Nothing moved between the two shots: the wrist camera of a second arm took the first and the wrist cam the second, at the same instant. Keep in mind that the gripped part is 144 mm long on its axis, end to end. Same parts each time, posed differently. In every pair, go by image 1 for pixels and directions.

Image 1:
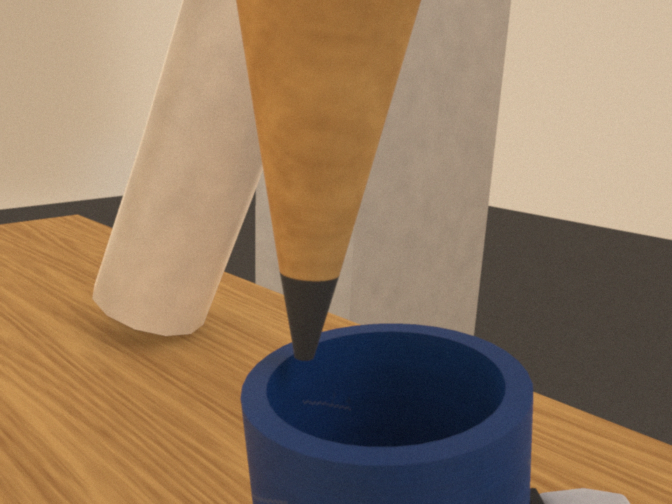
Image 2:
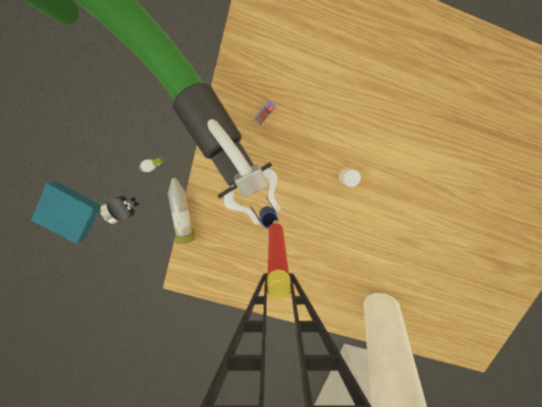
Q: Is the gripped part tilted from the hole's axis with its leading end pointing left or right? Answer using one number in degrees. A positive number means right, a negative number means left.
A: -8
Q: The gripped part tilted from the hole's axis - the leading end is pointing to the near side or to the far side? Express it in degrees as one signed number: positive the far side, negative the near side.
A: -2
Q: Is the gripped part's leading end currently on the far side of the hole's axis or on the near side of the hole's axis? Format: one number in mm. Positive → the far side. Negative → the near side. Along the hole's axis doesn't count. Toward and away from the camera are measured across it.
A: 3.9
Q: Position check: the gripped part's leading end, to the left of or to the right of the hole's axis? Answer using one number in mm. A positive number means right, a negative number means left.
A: -6.9

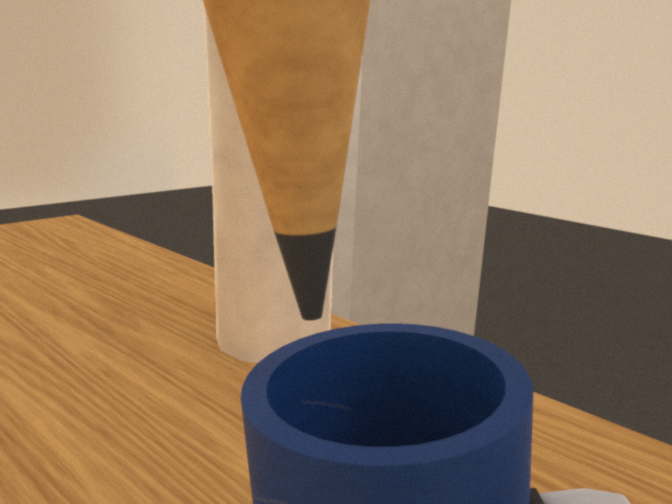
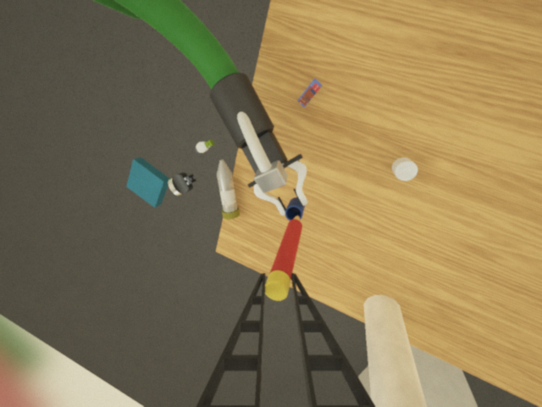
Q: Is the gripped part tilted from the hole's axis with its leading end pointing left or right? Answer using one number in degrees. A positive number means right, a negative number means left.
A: 0
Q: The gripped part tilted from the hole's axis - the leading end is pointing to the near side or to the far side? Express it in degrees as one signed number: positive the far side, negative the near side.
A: 0
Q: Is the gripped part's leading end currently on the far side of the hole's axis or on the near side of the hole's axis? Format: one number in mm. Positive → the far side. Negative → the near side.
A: 2.6
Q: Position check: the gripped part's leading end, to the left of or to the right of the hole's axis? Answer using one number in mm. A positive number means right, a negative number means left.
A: -5.9

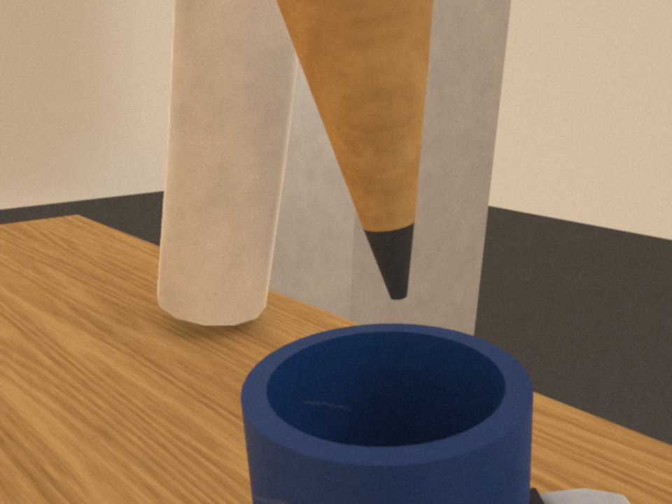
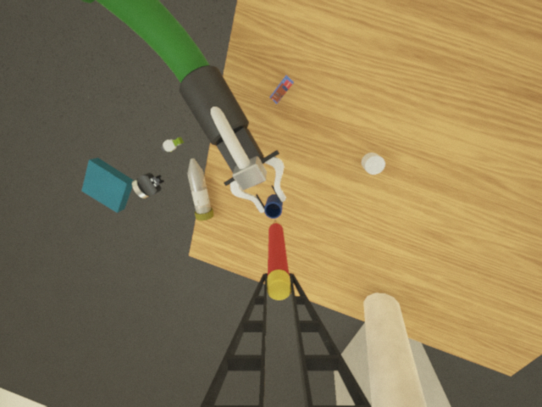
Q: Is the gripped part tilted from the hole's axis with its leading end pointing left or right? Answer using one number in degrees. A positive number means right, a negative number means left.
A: 6
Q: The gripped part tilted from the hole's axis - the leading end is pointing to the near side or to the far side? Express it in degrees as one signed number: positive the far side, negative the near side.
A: 2
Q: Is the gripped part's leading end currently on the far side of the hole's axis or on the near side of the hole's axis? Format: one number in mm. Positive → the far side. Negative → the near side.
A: 13.6
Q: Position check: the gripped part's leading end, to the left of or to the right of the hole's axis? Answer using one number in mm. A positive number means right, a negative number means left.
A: 1.7

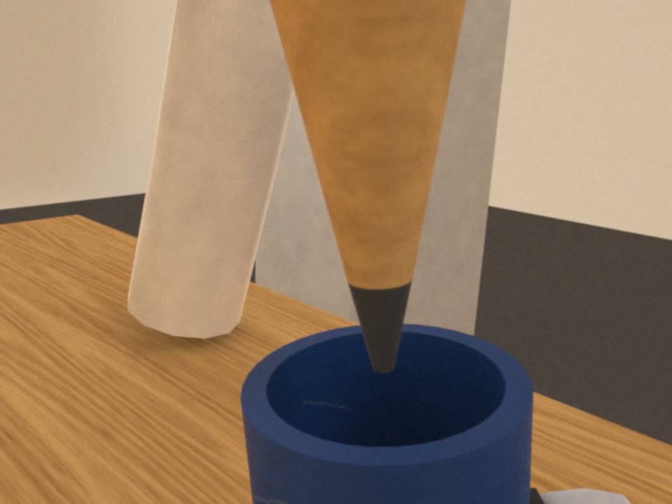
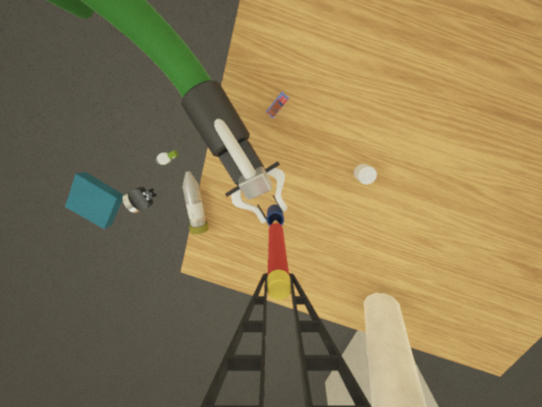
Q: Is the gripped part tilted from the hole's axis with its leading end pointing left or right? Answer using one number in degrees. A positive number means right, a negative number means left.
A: 0
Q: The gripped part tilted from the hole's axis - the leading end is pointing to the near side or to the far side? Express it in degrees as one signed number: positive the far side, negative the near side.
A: 0
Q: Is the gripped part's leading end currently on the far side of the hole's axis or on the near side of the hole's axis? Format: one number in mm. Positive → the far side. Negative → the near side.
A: 0.0
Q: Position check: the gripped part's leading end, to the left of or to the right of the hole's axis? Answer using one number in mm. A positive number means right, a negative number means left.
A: 0.0
